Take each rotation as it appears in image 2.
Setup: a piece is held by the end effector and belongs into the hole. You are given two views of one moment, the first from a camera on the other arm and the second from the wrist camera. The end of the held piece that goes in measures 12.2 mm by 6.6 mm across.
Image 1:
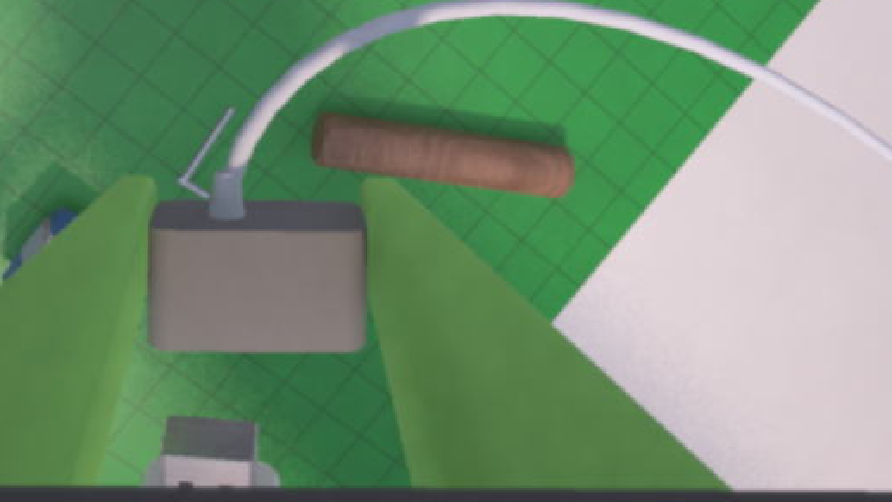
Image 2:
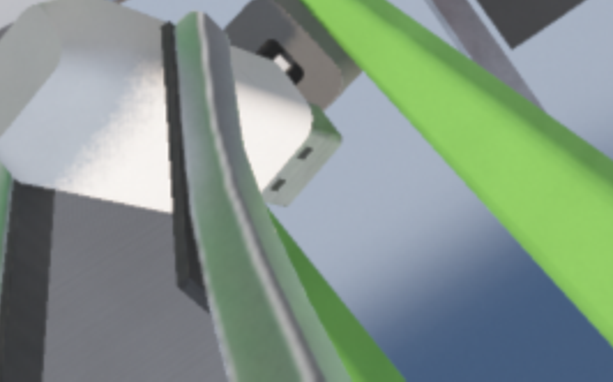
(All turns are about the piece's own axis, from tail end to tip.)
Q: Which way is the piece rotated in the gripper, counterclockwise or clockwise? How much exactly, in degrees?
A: 13° counterclockwise
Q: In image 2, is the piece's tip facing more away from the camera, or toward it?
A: Away
